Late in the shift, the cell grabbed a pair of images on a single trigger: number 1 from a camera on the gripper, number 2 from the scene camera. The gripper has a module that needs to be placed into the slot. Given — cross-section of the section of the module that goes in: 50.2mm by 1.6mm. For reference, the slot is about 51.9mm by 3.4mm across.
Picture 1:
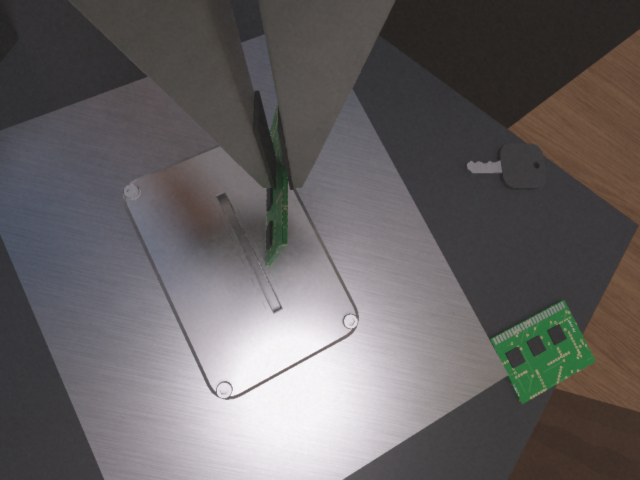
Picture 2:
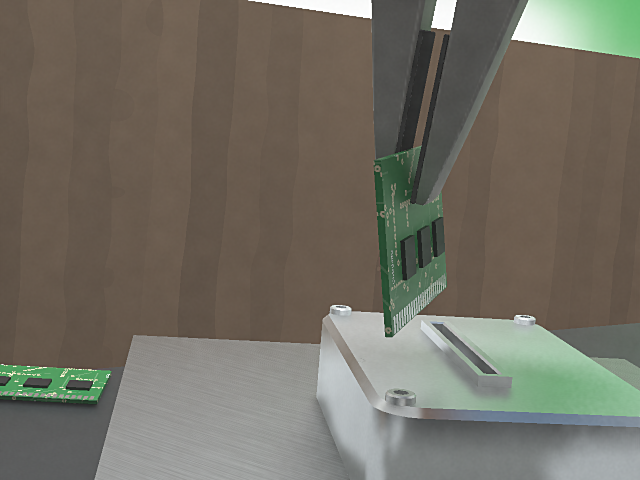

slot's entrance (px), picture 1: (248, 251)
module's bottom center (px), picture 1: (268, 201)
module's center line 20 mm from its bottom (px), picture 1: (276, 181)
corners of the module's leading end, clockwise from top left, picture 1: (266, 142), (270, 142), (269, 265), (264, 265)
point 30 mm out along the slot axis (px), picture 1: (244, 238)
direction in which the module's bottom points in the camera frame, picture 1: [-0.26, 0.24, 0.94]
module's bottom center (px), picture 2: (419, 310)
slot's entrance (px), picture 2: (461, 345)
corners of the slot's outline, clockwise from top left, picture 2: (430, 321), (442, 322), (500, 373), (485, 373)
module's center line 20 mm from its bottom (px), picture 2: (413, 224)
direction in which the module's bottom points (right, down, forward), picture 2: [0.07, 0.99, 0.15]
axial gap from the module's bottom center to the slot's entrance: 10.6 mm
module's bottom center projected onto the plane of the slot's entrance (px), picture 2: (415, 355)
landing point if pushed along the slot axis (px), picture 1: (268, 208)

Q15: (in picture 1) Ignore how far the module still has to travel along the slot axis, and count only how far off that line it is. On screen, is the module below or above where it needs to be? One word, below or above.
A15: above

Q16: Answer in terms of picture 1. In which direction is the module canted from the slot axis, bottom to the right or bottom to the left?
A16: left

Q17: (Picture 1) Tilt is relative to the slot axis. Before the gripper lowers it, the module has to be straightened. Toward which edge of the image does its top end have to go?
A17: Left

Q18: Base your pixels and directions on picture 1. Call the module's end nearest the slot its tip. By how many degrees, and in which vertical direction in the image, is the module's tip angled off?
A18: 4° down

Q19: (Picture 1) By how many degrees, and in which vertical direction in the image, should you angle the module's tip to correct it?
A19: 4° up

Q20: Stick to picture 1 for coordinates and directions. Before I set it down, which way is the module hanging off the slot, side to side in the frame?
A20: Right

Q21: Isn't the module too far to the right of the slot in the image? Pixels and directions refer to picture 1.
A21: Yes

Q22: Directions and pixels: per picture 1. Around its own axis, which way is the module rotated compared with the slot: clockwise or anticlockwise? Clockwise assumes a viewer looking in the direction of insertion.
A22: clockwise

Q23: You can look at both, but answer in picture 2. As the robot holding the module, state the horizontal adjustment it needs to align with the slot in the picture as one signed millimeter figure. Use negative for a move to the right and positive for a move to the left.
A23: -10.8 mm
